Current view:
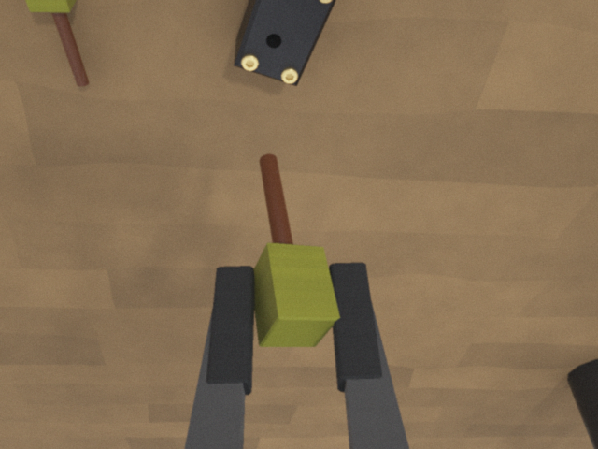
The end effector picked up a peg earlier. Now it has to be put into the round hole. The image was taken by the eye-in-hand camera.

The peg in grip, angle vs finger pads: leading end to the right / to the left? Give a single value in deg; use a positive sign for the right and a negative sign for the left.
-7
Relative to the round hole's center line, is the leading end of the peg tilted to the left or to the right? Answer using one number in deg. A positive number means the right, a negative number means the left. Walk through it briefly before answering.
Leading end at [268, 160]
50 mm back along its center line: [293, 303]
If it were straight, that would be at [266, 297]
The difference has a component of 27.0 px to the right
At about 4.03 px/mm, that's 27.0 / 4.03 = 6.7 mm
Its tail end leans asin(6.7 / 50) = 8° that way, so its leading end points to the left
Final answer: -8
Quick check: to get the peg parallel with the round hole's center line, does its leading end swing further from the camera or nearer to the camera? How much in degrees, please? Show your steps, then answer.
Leading end at [268, 160]
50 mm back along its center line: [293, 303]
If it were straight, that would be at [266, 297]
The difference has a component of 8.1 px further from the camera
At about 2.21 px/mm, that's 8.1 / 2.21 = 3.7 mm
Its tail end leans asin(3.7 / 50) = 4° that way, so its leading end points nearer to the camera
Final answer: further, 4°
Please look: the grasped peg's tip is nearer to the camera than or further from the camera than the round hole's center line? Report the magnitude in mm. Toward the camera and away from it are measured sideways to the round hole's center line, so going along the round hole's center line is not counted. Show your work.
Leading end at [268, 160], round hole at [273, 41]
Gap along the axis ≈ 70.6 mm
Pushed straight in, it lands at [269, 41]
Its miss has a component of 1.0 px further from the camera
Scale that way ≈ 2.33 px/mm
Offset = 1.0 / 2.33 = 0.4 mm
Final answer: further, 0.4 mm
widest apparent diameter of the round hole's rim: 16 px
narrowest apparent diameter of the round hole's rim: 14 px
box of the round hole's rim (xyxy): [266, 33, 281, 48]
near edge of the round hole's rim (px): [273, 33]
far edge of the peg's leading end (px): [268, 166]
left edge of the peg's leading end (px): [259, 161]
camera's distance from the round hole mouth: 21.7 cm
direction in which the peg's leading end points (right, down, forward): [-0.16, -0.79, 0.59]
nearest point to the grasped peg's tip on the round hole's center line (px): [273, 159]
